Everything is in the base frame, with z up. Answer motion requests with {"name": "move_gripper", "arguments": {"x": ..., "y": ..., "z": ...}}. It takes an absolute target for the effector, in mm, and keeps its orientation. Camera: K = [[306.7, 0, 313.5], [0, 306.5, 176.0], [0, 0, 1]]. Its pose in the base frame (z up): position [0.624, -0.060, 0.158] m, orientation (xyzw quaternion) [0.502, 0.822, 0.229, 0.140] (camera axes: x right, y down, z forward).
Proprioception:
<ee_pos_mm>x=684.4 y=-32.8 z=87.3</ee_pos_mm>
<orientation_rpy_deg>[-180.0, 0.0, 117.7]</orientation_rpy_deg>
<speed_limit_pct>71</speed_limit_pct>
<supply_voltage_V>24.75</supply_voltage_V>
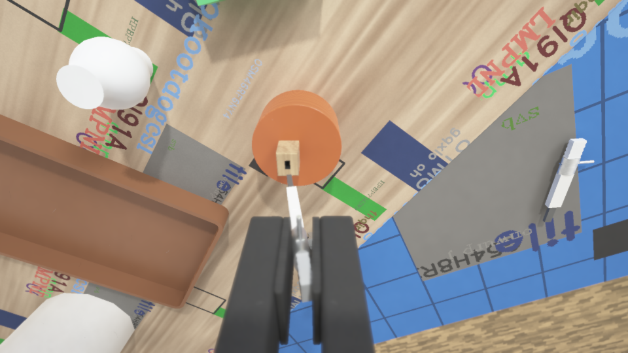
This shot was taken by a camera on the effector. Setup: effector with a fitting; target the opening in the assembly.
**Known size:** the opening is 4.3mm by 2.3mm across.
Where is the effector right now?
x=684.4 y=-32.8 z=87.3

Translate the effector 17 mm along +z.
{"name": "move_gripper", "arguments": {"x": 684.4, "y": -32.8, "z": 104.3}}
